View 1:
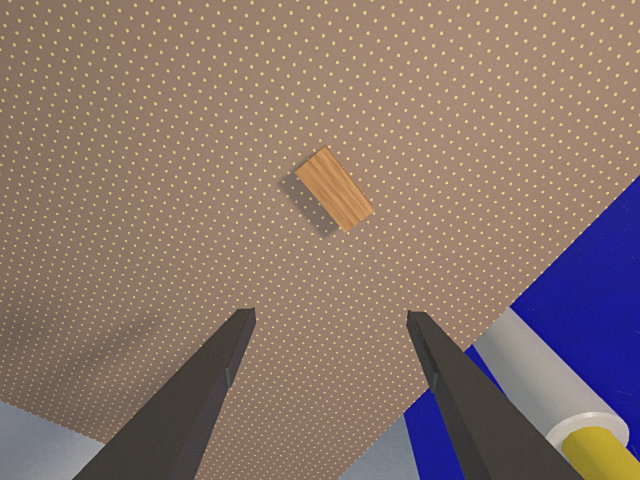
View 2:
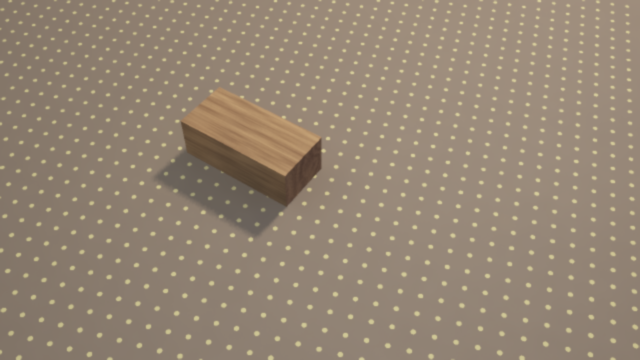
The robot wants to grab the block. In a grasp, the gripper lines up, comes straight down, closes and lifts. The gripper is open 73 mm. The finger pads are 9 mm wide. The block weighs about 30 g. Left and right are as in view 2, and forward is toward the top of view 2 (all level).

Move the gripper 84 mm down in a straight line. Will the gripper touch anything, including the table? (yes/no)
no
